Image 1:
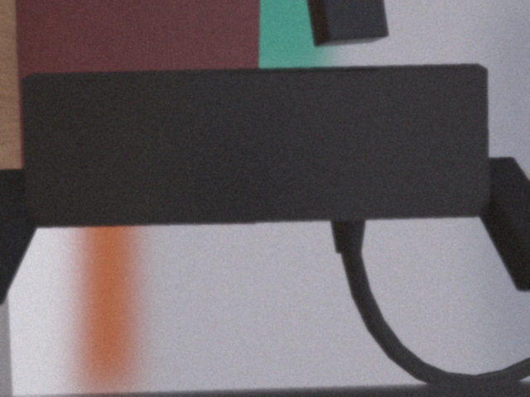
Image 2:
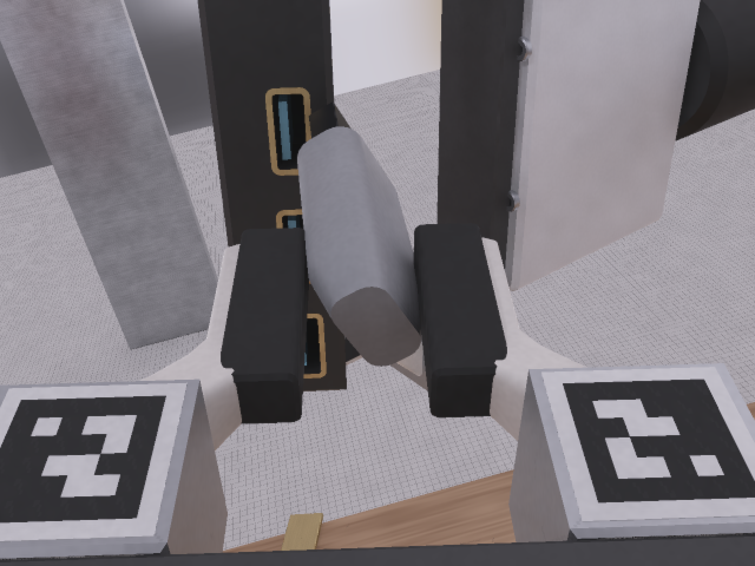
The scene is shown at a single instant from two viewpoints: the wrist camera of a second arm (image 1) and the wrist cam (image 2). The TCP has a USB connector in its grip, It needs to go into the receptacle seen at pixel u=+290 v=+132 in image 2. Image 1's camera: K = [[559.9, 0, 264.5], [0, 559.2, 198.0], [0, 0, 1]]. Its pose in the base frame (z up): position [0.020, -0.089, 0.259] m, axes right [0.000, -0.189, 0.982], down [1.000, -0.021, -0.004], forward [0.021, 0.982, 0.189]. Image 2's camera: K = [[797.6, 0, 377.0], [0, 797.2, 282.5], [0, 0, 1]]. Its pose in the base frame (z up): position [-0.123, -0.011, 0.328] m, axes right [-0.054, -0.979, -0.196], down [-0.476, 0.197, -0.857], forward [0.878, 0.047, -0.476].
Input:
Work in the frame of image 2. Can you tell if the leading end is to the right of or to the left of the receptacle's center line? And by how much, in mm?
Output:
right, 8 mm
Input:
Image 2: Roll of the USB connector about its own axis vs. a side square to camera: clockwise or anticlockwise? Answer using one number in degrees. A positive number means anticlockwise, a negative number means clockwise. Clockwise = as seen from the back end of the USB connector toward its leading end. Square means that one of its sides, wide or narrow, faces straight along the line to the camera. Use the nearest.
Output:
21
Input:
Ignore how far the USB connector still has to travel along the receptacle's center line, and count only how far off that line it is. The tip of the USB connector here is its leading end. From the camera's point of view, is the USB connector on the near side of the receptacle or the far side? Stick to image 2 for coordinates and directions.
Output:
The near side.
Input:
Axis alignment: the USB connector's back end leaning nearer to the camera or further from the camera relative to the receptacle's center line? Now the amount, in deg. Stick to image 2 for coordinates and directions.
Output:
further, 8 deg
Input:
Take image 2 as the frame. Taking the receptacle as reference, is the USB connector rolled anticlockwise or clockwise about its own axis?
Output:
anticlockwise
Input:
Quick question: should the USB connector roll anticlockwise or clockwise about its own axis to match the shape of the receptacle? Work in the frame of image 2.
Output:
clockwise
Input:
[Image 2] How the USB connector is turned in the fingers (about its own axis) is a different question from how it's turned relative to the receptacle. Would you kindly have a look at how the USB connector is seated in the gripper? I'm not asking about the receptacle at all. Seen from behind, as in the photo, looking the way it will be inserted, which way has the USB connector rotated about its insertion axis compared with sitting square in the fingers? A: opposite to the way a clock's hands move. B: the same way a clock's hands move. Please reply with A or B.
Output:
A
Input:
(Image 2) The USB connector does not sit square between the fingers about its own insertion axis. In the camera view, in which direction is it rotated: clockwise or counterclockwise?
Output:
Counterclockwise
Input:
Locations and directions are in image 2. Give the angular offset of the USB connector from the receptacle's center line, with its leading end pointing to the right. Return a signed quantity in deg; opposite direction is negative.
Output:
-4
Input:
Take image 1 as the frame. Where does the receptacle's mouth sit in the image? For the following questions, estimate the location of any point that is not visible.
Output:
(344,73)
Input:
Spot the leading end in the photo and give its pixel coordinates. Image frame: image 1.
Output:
(352,42)
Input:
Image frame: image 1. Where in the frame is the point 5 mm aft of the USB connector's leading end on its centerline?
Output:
(347,9)
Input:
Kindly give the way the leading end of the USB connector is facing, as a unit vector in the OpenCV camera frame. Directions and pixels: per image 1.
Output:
[0.17, 0.98, 0.09]
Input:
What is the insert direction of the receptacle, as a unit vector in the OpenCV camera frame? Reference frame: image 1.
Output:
[0.02, 1.00, 0.03]
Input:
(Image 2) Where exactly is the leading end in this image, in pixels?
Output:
(340,137)
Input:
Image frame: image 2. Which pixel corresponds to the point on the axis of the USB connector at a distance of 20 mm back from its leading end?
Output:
(353,207)
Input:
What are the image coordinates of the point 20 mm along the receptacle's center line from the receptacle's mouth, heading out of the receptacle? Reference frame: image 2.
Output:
(284,181)
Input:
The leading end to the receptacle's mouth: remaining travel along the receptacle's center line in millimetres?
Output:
3 mm
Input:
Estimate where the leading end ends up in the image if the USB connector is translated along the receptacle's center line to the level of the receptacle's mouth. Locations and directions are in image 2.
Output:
(340,130)
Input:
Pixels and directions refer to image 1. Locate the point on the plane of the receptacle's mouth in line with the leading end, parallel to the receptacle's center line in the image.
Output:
(352,63)
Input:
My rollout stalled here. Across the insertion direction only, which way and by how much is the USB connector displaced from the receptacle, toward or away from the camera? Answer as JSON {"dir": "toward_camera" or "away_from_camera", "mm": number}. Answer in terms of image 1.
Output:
{"dir": "toward_camera", "mm": 8}
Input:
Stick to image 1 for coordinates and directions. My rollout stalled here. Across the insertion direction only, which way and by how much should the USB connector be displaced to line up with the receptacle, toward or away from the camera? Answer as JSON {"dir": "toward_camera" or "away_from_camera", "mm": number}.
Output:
{"dir": "away_from_camera", "mm": 8}
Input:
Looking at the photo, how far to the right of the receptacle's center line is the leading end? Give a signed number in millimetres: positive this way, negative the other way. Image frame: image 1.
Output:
1
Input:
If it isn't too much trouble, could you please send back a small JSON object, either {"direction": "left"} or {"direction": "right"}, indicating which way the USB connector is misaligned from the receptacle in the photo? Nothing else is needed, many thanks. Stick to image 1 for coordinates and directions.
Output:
{"direction": "right"}
